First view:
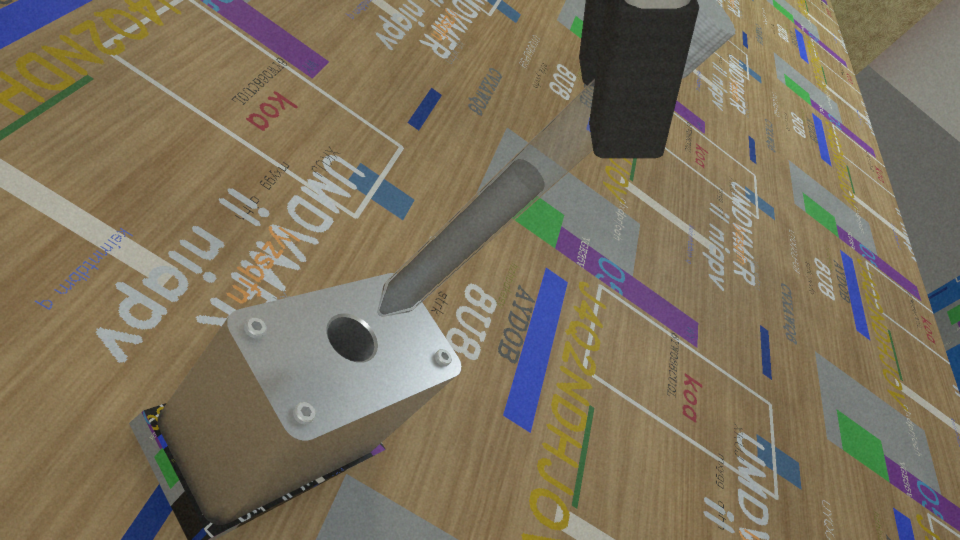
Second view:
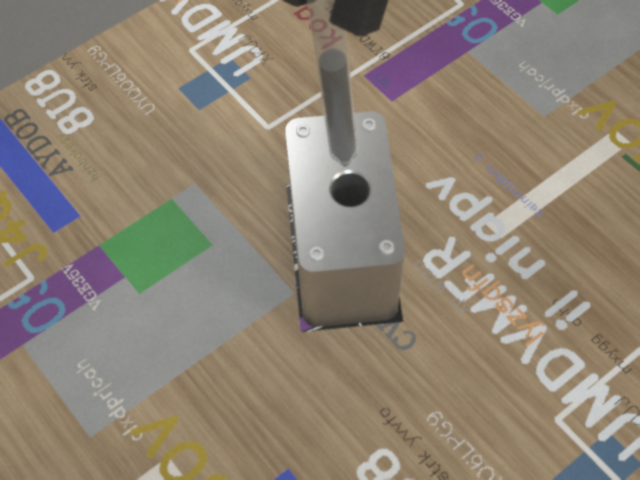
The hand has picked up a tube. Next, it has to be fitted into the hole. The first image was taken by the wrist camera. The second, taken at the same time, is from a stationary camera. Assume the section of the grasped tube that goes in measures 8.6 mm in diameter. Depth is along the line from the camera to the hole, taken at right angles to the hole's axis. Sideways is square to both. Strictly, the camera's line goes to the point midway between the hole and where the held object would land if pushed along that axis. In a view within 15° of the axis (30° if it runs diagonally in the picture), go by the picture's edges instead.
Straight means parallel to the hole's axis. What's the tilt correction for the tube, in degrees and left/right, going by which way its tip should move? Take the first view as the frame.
3° right

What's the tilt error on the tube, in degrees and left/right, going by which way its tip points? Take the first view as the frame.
3° left

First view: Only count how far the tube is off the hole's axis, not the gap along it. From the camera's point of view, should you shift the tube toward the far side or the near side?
The far side

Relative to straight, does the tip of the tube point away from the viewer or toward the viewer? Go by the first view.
away

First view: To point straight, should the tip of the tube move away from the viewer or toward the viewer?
toward
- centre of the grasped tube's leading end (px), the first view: (381, 312)
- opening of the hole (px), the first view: (352, 337)
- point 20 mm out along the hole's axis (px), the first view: (396, 289)
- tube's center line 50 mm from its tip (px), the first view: (525, 178)
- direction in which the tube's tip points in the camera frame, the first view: [-0.60, 0.52, 0.61]
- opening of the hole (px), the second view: (350, 188)
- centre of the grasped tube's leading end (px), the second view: (345, 163)
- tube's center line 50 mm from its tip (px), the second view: (332, 62)
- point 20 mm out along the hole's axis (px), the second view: (351, 155)
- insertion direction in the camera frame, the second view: [0.01, 0.45, 0.89]
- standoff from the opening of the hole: 13.4 mm
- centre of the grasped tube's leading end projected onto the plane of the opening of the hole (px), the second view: (345, 185)
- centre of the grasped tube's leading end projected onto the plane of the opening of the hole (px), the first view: (352, 344)
